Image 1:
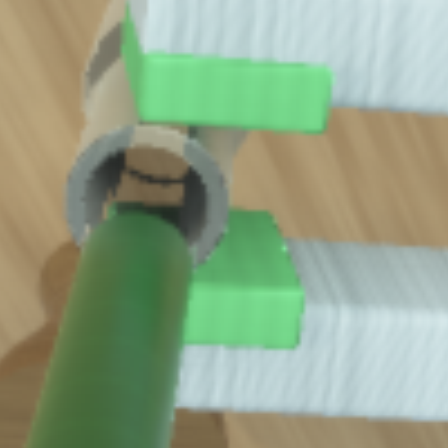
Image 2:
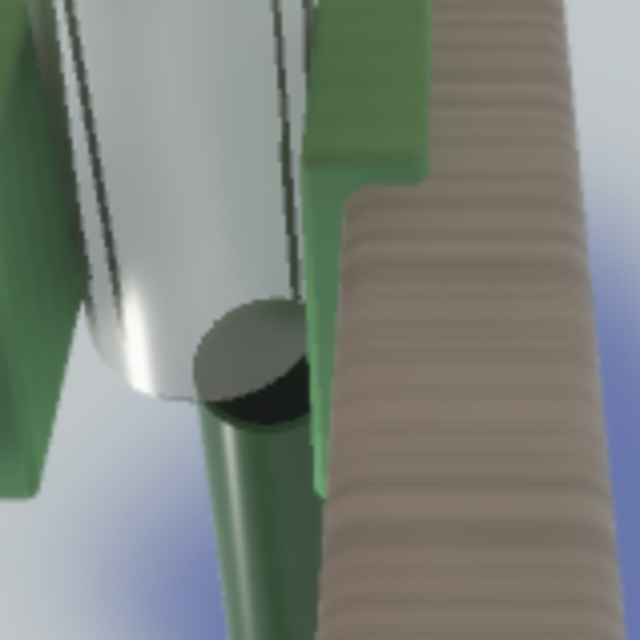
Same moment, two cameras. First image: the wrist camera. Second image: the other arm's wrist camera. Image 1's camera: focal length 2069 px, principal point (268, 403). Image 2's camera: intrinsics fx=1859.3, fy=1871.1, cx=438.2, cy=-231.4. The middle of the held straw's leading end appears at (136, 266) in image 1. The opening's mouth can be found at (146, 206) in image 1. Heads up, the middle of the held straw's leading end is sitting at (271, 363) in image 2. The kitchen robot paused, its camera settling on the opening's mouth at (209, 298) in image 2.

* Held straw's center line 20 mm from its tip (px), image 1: (118, 350)
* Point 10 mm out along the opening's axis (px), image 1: (138, 241)
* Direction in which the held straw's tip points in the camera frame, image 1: [0.01, -0.39, 0.92]
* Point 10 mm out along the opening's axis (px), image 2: (220, 395)
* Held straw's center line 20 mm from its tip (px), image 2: (286, 535)
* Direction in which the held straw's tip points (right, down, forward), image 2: [0.00, -0.79, -0.61]
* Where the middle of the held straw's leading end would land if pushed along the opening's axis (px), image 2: (265, 297)
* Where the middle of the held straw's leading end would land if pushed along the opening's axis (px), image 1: (141, 242)
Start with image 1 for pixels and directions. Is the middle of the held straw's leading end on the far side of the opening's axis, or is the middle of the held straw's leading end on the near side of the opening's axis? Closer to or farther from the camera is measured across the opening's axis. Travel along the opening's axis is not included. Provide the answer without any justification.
Far side
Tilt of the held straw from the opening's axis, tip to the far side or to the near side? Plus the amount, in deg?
0°
